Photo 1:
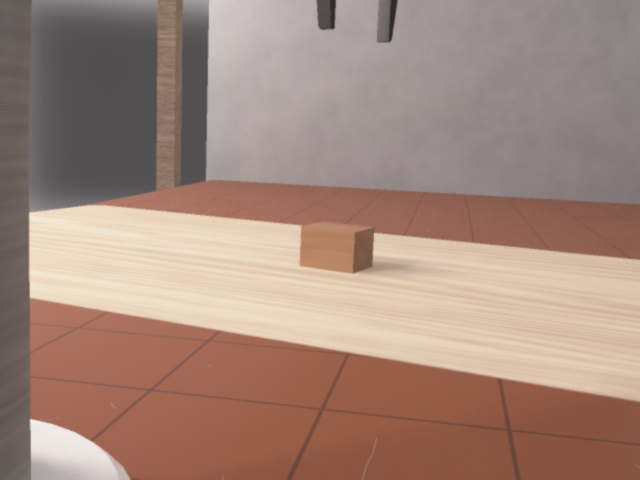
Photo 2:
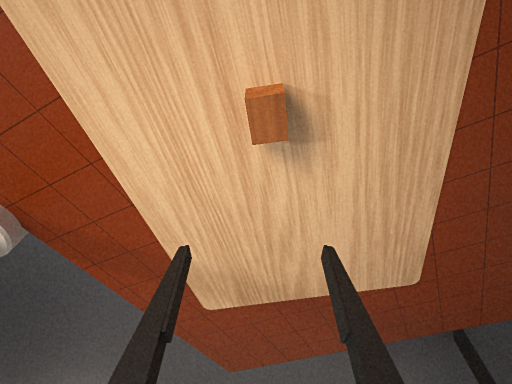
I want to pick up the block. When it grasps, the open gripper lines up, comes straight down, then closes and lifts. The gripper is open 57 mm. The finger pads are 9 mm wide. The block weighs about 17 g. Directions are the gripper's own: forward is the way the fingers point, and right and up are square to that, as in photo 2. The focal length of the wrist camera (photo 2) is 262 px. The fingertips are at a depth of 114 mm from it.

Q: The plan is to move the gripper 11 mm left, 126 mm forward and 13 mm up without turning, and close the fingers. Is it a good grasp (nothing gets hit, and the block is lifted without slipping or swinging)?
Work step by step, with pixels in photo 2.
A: Open fingertips: (206, 114) and (278, 115)
Their height above the table: 14 mm
Way in: a finger hits the block at (281, 115).
Answer: No.

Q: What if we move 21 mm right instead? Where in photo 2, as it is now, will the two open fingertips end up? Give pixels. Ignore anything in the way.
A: (238, 251) and (369, 251)

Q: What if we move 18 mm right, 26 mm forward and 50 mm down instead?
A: (238, 270) and (329, 271)

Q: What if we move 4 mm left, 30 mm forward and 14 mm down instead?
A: (198, 225) and (300, 225)

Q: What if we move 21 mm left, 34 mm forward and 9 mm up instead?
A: (160, 187) and (270, 188)

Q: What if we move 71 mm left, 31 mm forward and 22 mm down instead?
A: (84, 234) and (182, 234)

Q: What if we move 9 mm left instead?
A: (170, 251) and (302, 251)

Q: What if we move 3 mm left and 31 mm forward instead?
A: (197, 205) and (304, 205)

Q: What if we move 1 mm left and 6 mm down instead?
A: (190, 259) and (317, 259)
